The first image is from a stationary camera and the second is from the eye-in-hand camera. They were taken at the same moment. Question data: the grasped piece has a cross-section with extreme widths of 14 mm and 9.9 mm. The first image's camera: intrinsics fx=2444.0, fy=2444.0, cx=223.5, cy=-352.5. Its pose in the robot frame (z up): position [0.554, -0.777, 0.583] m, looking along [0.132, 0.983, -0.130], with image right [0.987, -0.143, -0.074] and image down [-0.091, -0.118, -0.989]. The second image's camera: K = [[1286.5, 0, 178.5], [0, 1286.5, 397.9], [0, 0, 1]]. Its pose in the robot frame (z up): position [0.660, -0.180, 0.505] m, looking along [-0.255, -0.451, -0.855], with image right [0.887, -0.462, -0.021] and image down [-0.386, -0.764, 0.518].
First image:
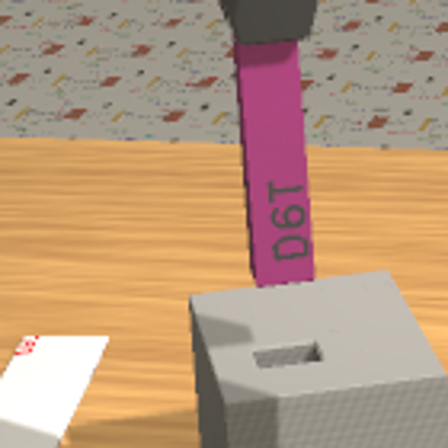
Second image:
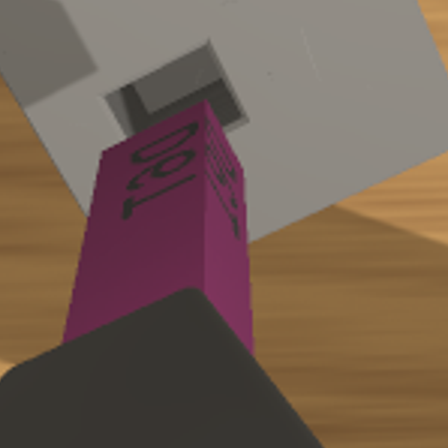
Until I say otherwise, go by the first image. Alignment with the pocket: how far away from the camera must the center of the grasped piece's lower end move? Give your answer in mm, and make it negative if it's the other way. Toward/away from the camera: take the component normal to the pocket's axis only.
0.0
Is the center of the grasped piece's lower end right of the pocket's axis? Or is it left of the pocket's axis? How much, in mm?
0.5 mm right
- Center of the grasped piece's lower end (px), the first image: [282, 276]
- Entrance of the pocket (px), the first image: [286, 354]
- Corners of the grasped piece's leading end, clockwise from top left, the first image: [250, 273], [308, 265], [315, 280], [257, 288]
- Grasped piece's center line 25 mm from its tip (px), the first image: [275, 175]
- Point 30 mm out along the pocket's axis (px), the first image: [277, 233]
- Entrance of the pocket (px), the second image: [173, 109]
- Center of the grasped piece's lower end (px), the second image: [173, 160]
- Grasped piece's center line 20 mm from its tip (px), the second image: [168, 227]
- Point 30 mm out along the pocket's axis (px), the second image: [166, 196]
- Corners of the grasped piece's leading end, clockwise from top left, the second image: [101, 150], [206, 98], [243, 169], [141, 218]
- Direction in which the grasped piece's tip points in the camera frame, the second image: [0.02, -0.52, 0.85]
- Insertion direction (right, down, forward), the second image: [0.02, -0.52, 0.86]
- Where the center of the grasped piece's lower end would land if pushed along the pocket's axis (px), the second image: [176, 107]
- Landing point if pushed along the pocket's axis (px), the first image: [288, 353]
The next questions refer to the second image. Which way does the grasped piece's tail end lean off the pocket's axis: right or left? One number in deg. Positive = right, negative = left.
0
